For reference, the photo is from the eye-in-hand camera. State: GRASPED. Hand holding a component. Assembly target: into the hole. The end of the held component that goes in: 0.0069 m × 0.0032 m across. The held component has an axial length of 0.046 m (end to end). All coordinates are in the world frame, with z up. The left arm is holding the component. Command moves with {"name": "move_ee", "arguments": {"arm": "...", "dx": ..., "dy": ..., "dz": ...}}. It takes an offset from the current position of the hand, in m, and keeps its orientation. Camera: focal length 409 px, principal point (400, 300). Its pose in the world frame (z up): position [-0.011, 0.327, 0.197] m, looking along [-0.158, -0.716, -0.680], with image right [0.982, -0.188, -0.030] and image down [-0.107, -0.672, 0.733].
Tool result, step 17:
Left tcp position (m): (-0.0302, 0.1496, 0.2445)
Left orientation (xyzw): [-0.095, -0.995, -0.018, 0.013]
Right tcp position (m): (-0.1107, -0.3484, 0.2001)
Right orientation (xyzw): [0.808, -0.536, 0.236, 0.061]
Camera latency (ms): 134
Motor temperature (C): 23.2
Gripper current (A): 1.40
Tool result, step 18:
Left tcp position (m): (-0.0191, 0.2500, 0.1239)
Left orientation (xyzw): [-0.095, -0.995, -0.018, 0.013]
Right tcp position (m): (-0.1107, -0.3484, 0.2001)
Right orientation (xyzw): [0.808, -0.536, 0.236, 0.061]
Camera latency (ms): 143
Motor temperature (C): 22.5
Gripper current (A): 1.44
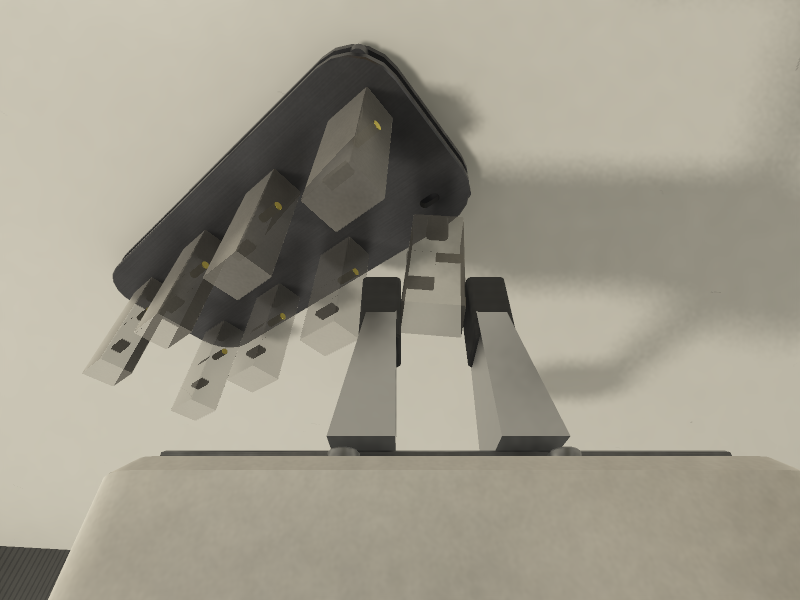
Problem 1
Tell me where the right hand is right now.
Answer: (-0.1107, -0.3484, 0.2001)
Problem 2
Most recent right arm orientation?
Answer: [0.808, -0.536, 0.236, 0.061]
